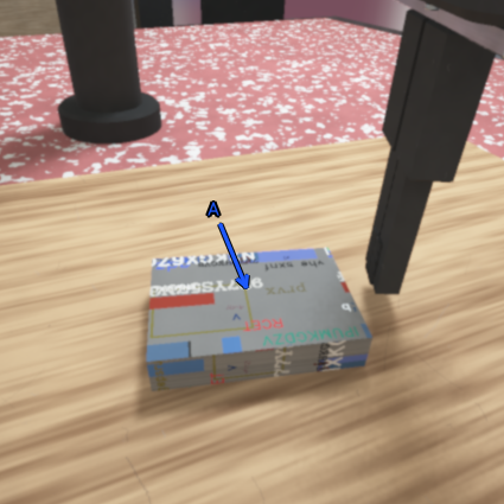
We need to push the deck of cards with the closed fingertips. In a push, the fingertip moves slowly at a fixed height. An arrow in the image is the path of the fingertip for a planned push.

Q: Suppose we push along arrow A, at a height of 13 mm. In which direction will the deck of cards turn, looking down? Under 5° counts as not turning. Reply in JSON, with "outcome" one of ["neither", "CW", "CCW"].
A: {"outcome": "neither"}
